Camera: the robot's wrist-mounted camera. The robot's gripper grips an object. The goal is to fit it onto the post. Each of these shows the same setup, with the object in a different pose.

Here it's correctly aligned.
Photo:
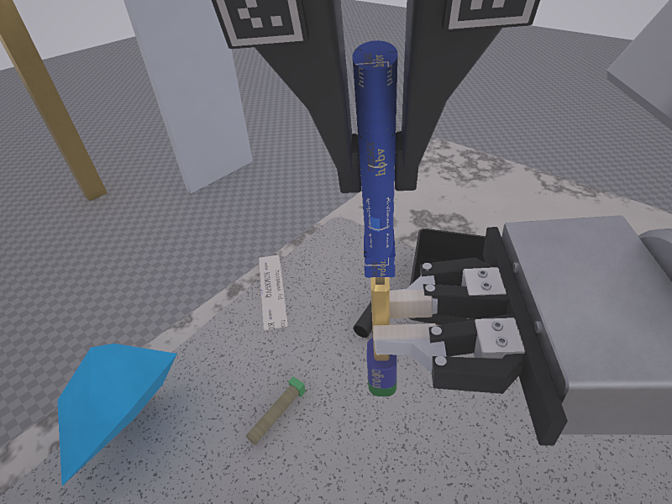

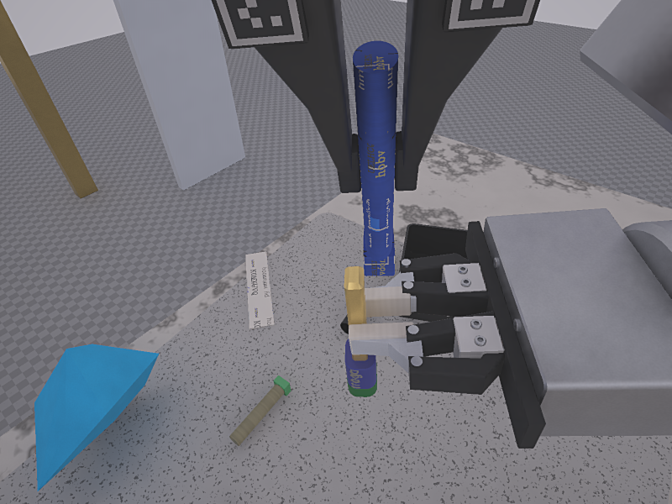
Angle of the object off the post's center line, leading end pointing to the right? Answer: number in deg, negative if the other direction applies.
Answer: 0
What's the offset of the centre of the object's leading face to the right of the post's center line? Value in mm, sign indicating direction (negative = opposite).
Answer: +10.8
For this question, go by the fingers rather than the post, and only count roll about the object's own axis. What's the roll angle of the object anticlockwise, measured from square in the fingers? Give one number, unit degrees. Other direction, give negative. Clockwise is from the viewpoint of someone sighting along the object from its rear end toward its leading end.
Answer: 0

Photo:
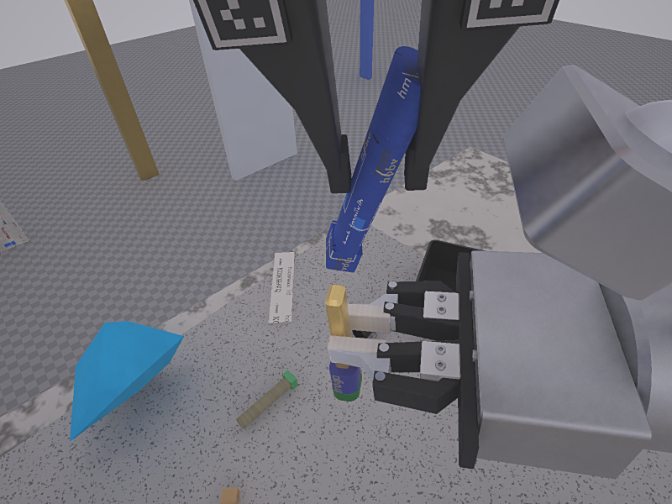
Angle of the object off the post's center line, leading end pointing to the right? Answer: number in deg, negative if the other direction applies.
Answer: -19
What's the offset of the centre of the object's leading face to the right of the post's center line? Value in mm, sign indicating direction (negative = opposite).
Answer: +4.1
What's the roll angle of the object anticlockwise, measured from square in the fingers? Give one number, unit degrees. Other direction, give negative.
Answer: +5

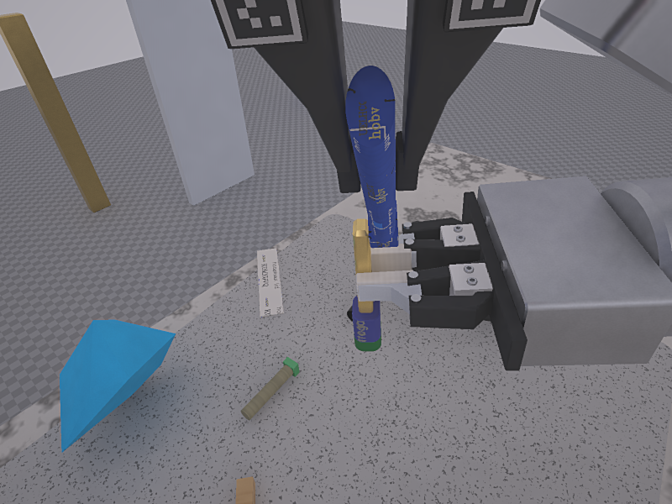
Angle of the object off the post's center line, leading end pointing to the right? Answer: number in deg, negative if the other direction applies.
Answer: +3
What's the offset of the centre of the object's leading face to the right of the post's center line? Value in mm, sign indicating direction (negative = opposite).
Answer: +10.2
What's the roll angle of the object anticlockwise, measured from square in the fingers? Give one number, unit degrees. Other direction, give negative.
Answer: +1

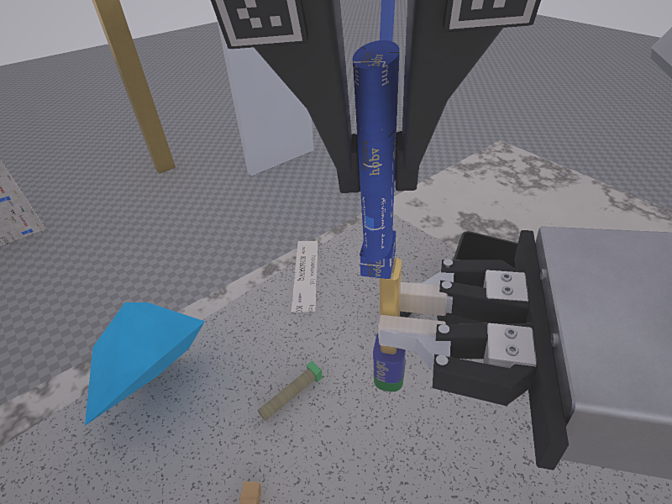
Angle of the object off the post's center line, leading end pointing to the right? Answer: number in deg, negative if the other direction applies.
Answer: 0
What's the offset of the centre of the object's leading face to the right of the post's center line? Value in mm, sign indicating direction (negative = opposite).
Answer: -5.0
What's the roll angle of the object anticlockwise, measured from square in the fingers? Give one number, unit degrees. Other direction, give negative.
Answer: -9

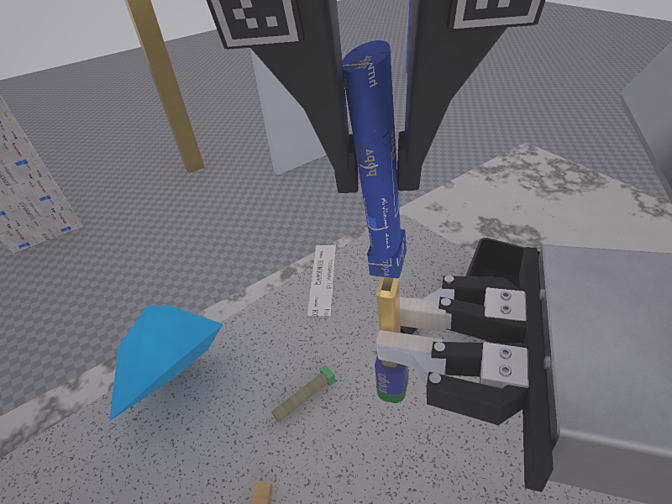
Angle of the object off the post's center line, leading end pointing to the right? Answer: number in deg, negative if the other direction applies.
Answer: +3
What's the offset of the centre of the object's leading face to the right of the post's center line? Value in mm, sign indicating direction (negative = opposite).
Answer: +0.8
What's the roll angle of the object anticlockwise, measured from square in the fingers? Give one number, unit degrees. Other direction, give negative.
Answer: -14

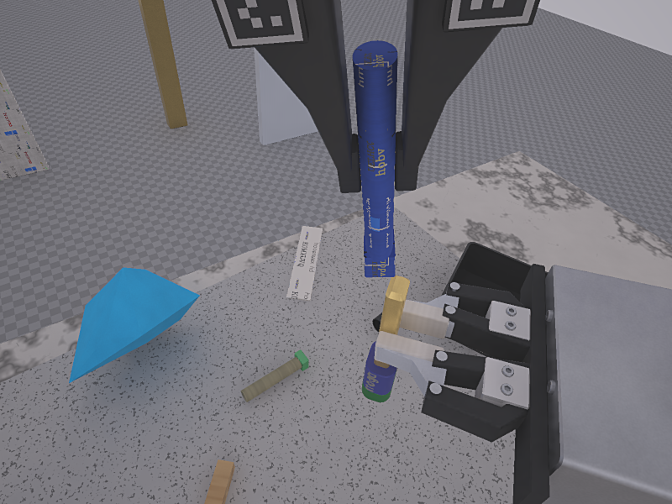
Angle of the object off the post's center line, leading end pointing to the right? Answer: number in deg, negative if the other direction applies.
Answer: +7
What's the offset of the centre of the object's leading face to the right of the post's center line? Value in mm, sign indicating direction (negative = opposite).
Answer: -9.2
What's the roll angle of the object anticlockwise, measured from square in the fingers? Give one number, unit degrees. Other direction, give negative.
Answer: 0

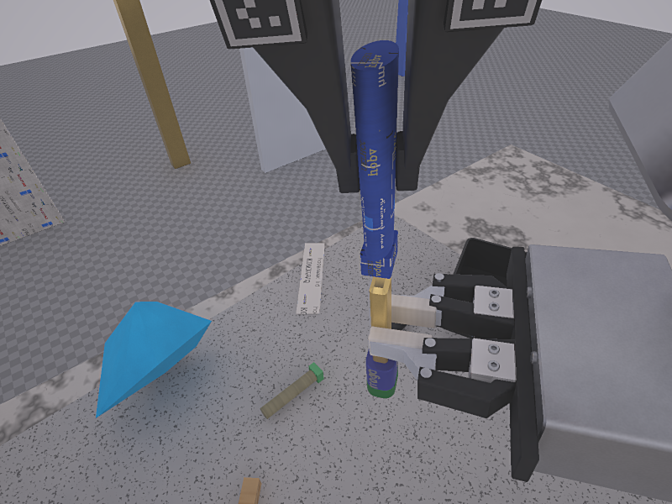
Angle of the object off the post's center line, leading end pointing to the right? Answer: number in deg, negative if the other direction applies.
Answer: 0
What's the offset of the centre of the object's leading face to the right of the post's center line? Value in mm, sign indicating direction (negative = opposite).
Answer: -0.1
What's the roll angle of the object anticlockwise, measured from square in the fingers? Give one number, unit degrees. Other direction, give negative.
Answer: -12
